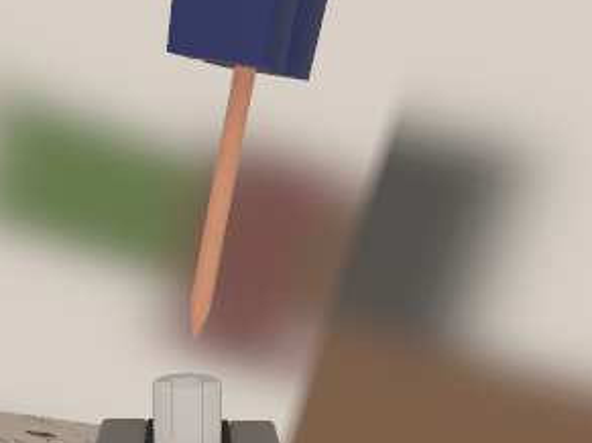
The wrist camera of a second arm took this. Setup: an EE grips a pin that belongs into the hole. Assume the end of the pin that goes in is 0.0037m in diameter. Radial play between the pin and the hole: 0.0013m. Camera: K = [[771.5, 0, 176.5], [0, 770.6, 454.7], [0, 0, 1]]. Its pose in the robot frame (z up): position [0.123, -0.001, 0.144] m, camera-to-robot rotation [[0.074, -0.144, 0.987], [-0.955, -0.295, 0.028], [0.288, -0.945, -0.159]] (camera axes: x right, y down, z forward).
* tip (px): [193, 340]
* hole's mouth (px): [187, 381]
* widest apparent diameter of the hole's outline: 32 px
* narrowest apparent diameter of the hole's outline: 8 px
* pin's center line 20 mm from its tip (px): [214, 231]
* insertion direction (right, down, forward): [0.01, 0.94, 0.34]
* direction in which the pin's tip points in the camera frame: [-0.17, 0.91, 0.38]
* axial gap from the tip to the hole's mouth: 8 mm
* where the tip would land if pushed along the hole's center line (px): [193, 383]
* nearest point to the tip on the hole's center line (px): [187, 338]

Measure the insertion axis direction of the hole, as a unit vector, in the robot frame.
[0.20, -0.27, -0.94]

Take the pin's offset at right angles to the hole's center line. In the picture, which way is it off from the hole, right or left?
right

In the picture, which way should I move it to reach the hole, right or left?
left

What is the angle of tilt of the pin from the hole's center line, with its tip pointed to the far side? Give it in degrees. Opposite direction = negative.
3

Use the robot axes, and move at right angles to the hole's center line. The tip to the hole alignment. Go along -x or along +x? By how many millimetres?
2 mm +x

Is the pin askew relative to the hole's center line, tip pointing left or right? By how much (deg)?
10° left

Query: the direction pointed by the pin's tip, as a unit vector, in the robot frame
[0.24, -0.09, -0.97]
